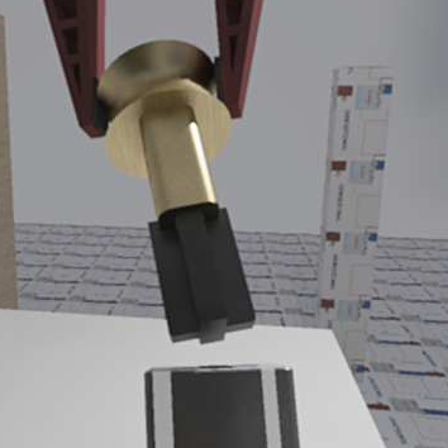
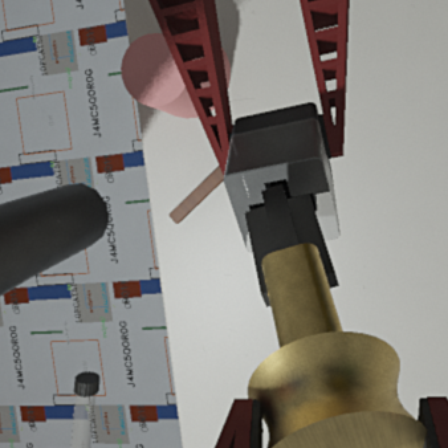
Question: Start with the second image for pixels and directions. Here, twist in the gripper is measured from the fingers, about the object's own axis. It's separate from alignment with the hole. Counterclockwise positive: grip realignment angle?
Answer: -10°
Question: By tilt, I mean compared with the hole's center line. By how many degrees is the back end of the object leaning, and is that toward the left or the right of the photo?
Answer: 12°, toward the right.
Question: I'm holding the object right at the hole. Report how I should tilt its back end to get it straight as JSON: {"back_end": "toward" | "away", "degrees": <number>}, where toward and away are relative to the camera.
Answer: {"back_end": "toward", "degrees": 11}
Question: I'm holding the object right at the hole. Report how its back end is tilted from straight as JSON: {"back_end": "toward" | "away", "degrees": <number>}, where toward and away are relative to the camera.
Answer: {"back_end": "away", "degrees": 11}
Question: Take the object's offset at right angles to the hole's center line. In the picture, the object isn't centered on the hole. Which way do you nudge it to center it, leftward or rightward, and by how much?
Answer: Rightward, 1.2 mm
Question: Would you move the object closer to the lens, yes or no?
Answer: No
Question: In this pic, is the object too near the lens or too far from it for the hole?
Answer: Too near
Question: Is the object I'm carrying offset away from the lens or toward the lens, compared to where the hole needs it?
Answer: It's offset toward the lens.
